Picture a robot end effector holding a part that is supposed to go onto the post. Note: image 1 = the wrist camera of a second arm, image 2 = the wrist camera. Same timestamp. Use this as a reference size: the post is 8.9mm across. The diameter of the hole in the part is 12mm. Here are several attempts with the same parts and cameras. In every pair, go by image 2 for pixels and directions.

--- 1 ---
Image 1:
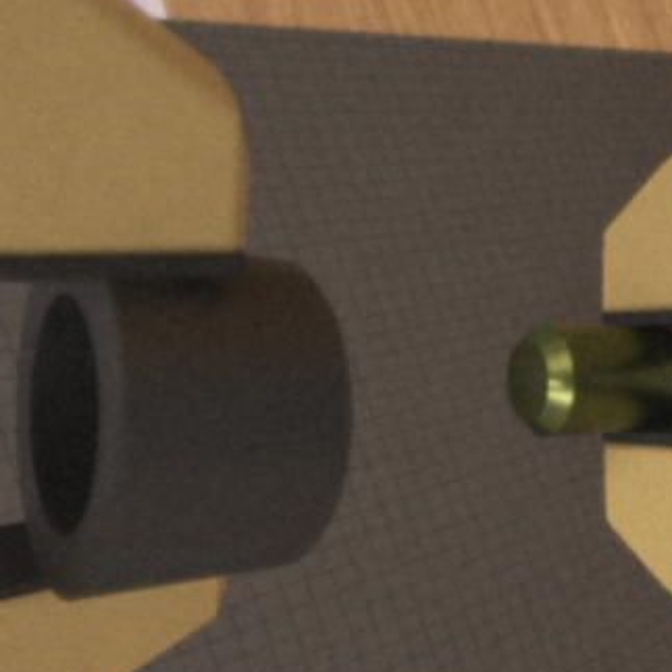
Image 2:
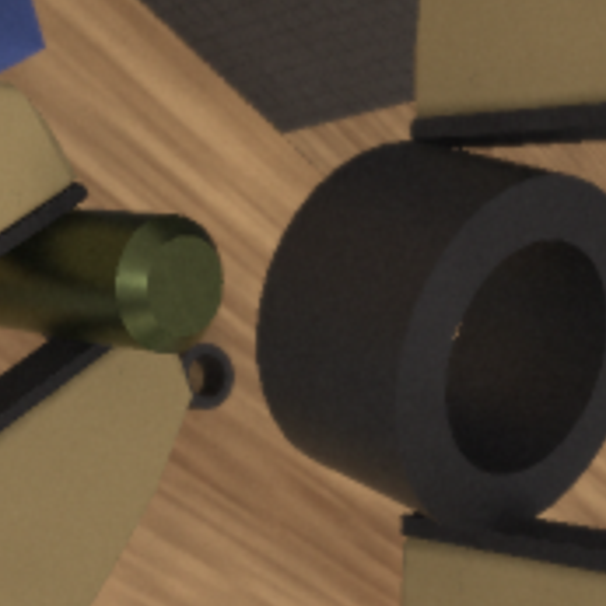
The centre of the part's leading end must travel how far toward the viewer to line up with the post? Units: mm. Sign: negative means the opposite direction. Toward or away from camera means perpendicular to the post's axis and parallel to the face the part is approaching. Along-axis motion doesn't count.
-2.1
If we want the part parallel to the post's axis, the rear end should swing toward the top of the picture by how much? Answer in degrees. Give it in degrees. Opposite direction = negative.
9
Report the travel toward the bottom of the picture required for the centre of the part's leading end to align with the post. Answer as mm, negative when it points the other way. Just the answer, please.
0.0
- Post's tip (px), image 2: [186, 286]
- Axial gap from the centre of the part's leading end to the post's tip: 18.1 mm

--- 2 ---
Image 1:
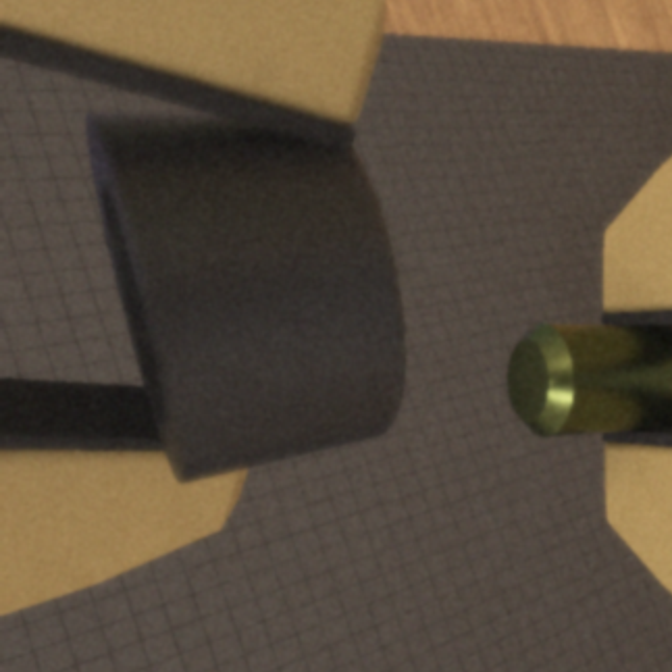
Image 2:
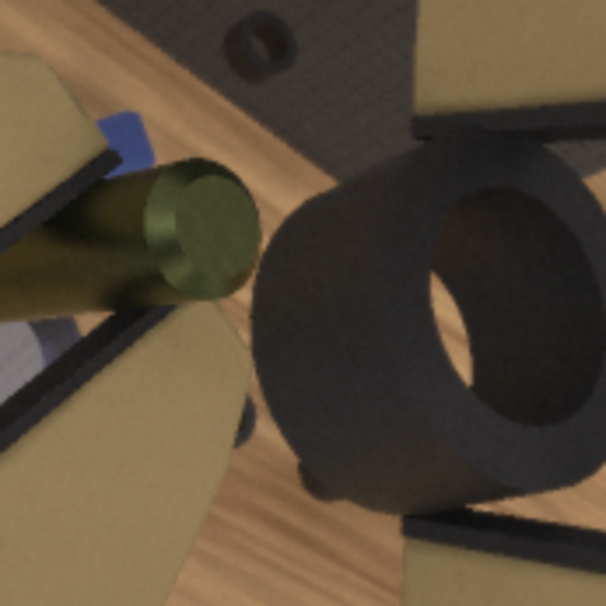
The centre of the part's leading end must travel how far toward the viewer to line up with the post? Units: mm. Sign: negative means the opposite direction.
-1.4
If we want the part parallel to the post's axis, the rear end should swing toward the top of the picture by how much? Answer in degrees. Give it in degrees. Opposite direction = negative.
-10
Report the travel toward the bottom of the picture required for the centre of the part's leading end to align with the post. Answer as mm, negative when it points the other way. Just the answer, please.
-8.1
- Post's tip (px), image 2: [218, 226]
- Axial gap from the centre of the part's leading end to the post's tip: 15.1 mm

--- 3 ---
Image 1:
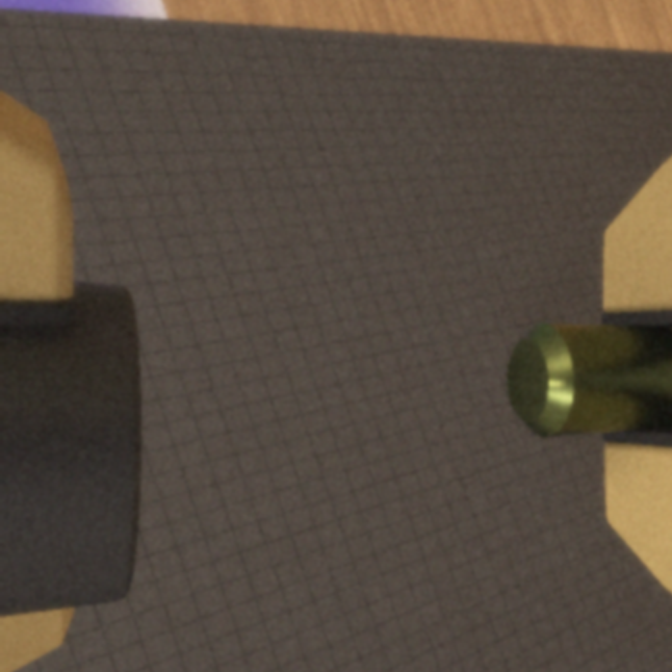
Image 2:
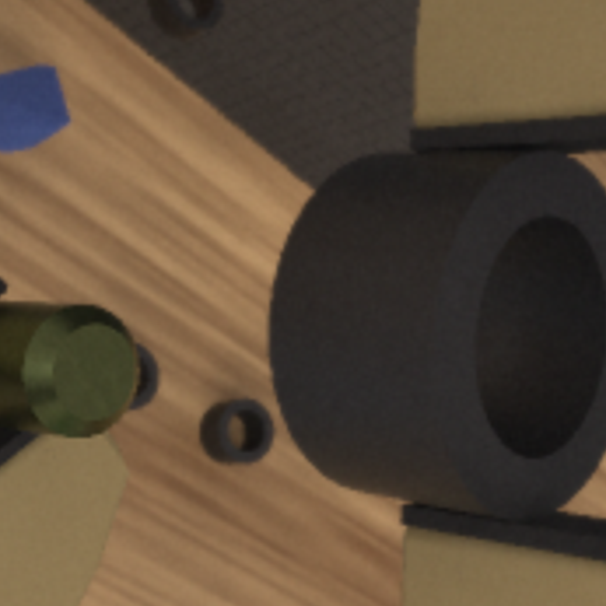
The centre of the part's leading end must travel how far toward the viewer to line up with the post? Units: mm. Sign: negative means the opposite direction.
0.0
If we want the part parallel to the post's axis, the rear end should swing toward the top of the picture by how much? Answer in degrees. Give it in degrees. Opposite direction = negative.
2
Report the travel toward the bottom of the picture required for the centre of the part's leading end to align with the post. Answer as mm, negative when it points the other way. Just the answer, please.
4.1
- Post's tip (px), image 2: [95, 372]
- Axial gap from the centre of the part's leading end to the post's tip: 25.1 mm

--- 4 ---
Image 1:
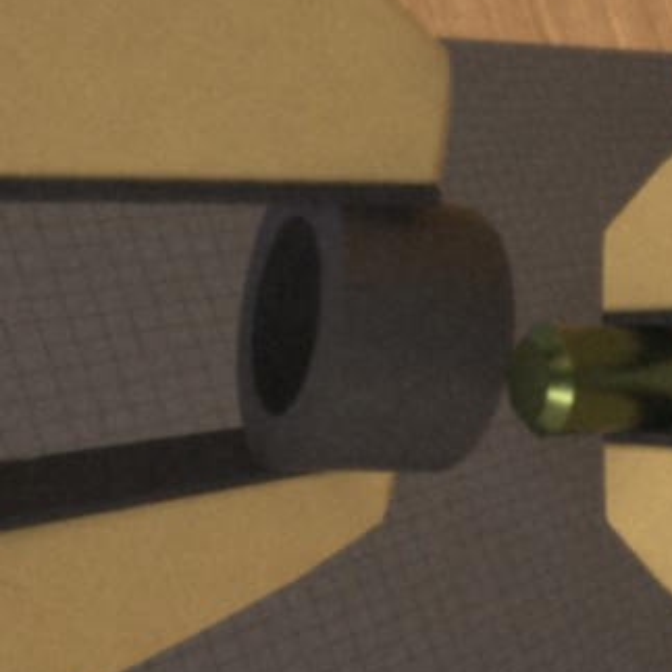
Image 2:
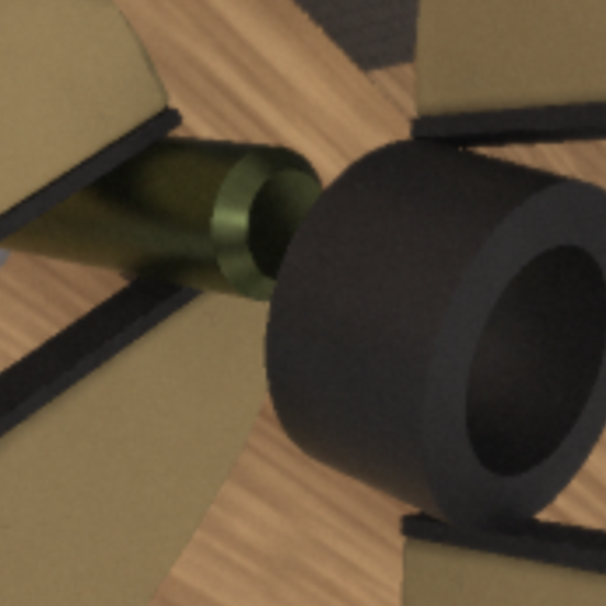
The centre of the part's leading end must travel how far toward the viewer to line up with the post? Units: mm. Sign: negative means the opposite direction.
0.8
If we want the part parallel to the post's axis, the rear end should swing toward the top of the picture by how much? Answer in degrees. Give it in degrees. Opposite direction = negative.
7
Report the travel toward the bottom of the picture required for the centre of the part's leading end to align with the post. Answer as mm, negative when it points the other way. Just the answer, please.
-3.4
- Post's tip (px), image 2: [288, 226]
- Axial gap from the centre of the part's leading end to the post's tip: 7.5 mm

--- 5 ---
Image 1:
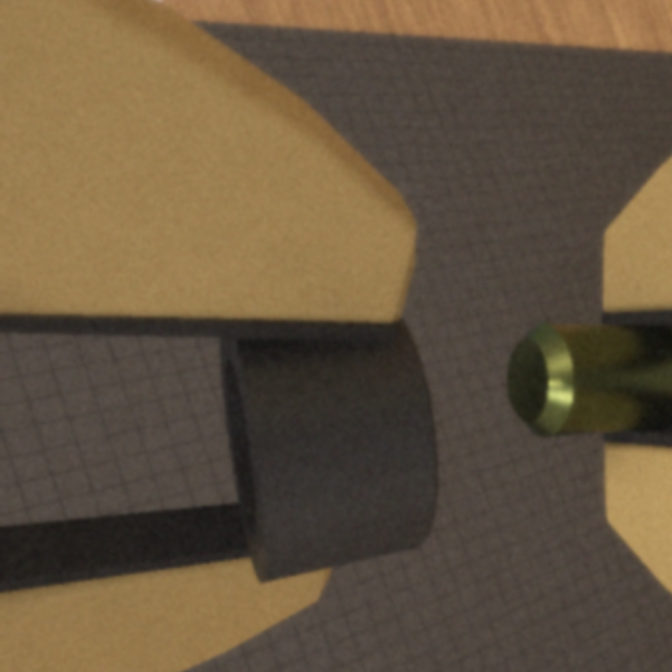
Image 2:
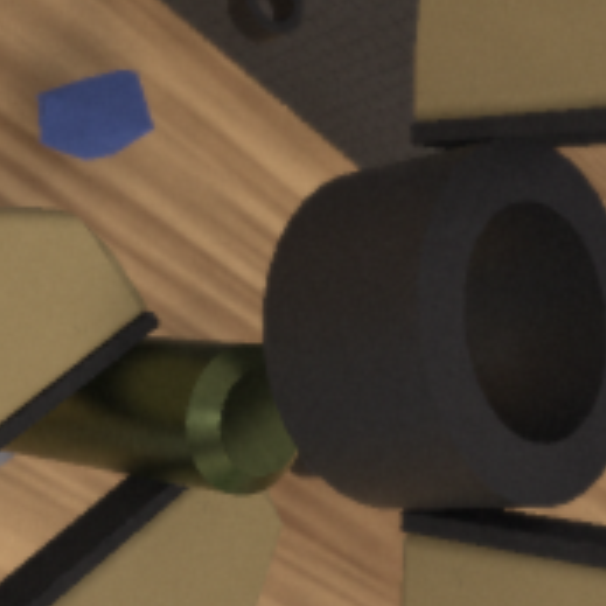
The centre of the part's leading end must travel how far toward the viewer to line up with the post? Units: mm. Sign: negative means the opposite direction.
0.7
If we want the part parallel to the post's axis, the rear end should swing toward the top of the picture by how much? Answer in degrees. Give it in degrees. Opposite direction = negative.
-8
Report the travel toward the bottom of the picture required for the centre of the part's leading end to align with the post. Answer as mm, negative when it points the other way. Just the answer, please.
5.2
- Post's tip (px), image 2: [263, 421]
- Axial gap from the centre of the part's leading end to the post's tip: 8.5 mm
